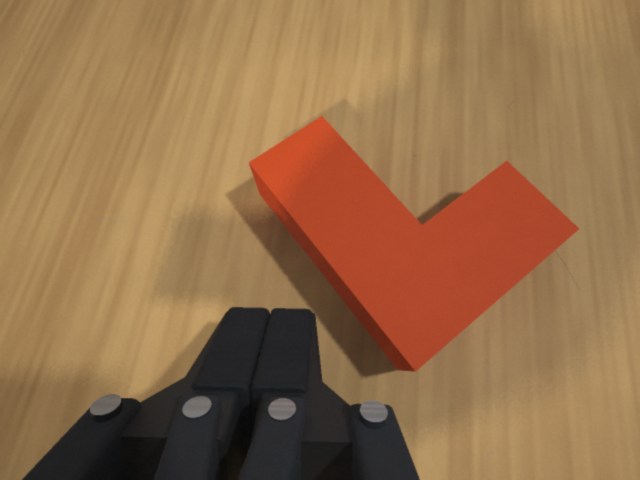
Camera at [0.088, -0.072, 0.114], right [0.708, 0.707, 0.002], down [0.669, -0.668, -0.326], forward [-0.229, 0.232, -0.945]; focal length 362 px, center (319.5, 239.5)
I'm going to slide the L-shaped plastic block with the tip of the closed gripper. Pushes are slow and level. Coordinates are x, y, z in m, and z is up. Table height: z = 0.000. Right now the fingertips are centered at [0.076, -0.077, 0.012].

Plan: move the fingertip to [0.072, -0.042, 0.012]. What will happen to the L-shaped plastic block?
It slides, and turns clockwise by about 10° (seen from above).
